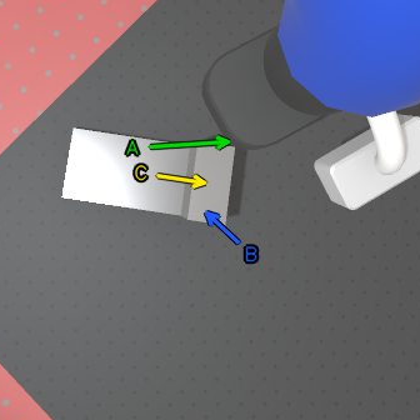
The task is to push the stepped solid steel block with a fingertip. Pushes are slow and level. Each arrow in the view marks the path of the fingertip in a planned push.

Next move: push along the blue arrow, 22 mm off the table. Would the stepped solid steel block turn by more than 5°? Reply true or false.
false
